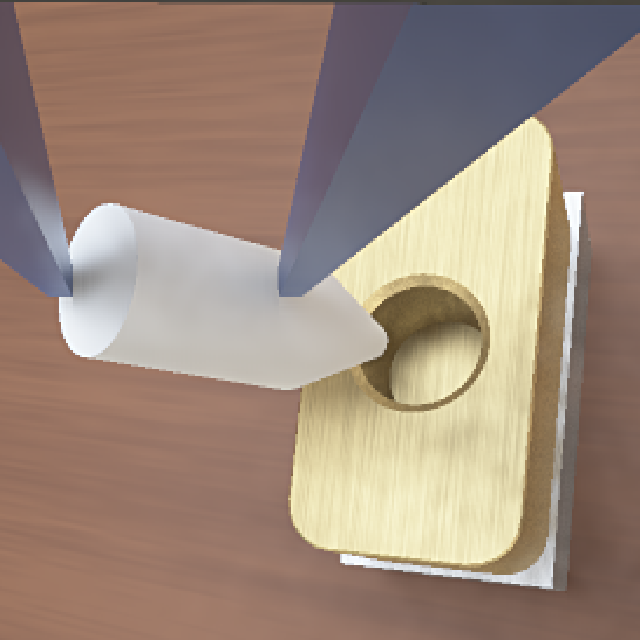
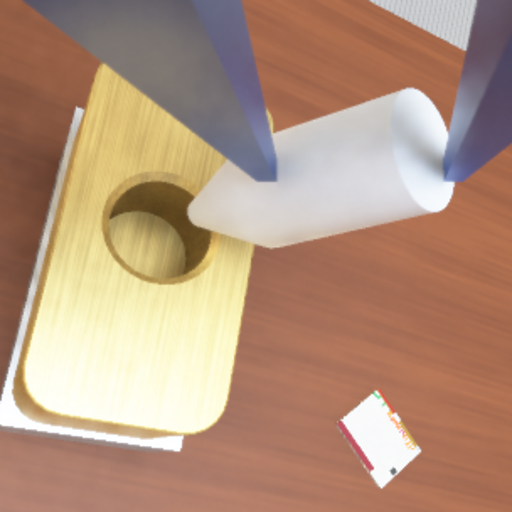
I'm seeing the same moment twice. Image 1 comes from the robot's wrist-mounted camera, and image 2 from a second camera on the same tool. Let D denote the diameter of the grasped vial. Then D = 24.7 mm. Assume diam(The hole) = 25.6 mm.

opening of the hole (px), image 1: [416, 342]
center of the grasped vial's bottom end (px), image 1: [375, 342]
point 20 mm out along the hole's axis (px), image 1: [392, 315]
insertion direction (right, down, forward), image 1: [0.43, 0.16, 0.89]
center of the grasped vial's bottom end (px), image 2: [197, 213]
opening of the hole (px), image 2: [163, 227]
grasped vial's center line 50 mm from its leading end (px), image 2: [364, 167]
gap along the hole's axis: 9.3 mm
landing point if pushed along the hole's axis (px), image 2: [187, 224]
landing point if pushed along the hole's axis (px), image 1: [387, 354]
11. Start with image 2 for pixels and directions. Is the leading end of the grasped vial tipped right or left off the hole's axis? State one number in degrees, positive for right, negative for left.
-28
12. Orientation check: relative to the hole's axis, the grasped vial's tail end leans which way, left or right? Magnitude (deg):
right, 28°
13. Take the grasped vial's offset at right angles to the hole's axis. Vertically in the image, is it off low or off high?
High
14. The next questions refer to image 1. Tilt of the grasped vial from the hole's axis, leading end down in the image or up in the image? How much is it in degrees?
up, 1°
